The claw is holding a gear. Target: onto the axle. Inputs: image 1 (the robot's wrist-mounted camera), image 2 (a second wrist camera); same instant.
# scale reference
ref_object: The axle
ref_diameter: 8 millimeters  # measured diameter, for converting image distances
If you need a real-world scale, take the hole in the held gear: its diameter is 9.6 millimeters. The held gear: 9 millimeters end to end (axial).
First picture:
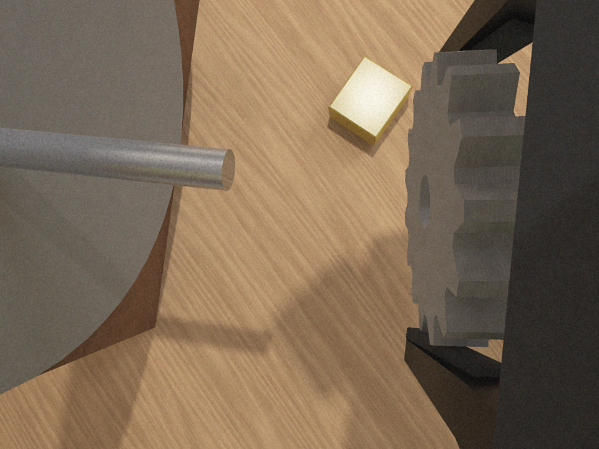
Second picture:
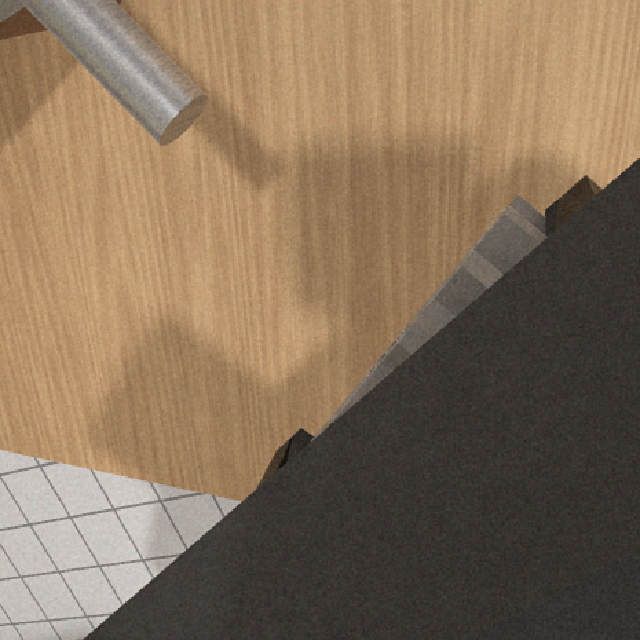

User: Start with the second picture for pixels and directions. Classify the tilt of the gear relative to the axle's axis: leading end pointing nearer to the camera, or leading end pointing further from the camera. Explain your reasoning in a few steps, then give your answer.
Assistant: If it were straight, the gear would be seen about 94° from end-on
It's seen about 91° from end-on
Its back end leans 94 - 91 = 3° nearer to the camera, so its leading end points further from the camera
Answer: further
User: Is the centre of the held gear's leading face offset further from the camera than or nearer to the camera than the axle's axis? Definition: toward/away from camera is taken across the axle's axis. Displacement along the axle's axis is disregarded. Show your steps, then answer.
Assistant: The second picture: leading end at (384, 354), axle at (183, 120)
The first picture: leading end at (424, 201), axle at (228, 170)
Let g be the gap along the axis, d the offset away from the second picture's camera, and s the offset to the right in the second picture
s ≈ -2.1 mm
In the second picture it looks 35.6 mm out along the axis: 0.97 g + 0.25 d = 35.6
In the first picture it looks 2.1 mm across the axis (down is positive): 0.65 d - 0.76 s = 2.1
Solving: g = 36.5 mm, d = 0.8 mm
Answer: further
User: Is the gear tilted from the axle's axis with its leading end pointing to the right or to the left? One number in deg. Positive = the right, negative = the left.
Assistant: -6
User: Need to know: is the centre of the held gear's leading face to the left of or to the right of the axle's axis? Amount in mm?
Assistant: left, 2.1 mm
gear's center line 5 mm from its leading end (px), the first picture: (453, 201)
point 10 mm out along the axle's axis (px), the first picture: (280, 175)
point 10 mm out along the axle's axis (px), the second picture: (243, 183)
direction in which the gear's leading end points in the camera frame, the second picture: [-0.77, -0.64, -0.04]
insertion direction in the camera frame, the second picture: [-0.70, -0.71, -0.11]
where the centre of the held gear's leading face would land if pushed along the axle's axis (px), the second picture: (172, 135)
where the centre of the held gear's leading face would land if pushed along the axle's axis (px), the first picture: (226, 181)
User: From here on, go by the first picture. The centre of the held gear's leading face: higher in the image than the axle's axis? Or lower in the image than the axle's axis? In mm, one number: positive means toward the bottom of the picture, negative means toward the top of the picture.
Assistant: +2.1
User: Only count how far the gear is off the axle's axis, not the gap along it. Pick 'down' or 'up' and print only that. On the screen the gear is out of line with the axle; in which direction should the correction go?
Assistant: up
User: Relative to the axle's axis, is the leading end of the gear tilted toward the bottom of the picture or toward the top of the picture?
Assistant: down
